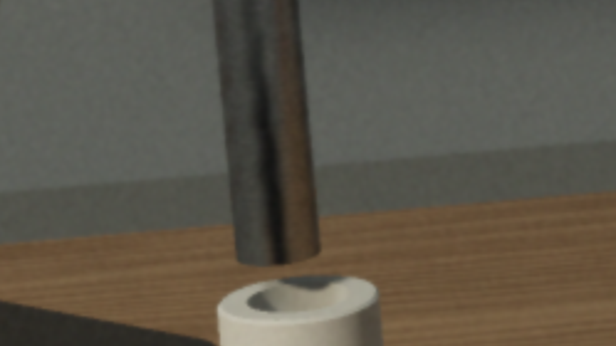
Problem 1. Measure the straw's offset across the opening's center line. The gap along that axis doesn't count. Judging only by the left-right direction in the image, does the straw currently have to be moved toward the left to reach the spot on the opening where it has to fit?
No

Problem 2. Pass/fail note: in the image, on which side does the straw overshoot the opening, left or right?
Left

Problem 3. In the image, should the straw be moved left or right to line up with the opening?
Right

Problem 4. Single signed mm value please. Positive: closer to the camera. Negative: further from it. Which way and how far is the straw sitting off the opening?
-4.4

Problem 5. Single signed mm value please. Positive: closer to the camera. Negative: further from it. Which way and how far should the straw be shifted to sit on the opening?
4.4

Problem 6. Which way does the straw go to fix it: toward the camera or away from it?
Toward the camera, 4.4 mm.
